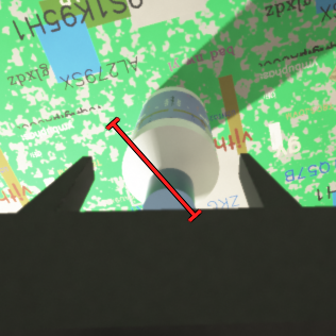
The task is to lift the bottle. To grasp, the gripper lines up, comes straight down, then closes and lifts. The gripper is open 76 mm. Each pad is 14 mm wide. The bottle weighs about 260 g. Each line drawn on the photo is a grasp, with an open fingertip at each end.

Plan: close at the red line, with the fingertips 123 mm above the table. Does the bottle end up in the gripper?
Yes.
